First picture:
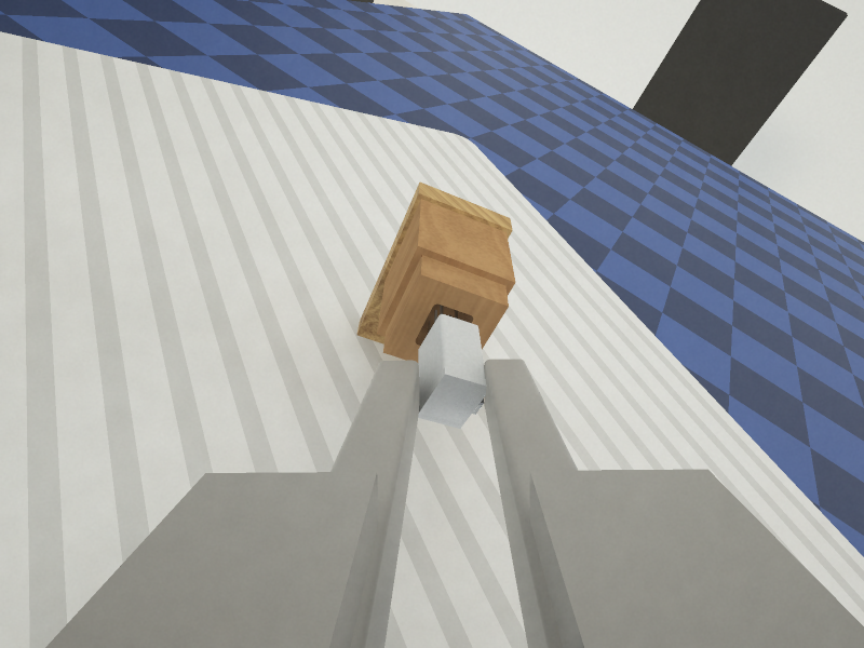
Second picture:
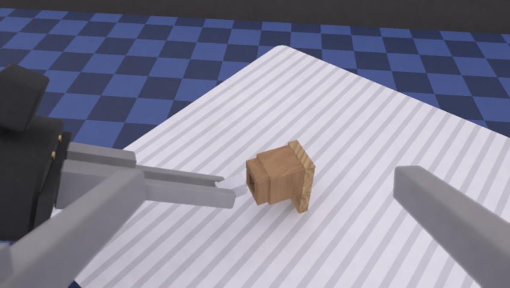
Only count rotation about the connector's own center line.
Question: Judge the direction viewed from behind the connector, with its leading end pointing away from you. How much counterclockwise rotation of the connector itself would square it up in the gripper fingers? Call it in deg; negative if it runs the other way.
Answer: +26
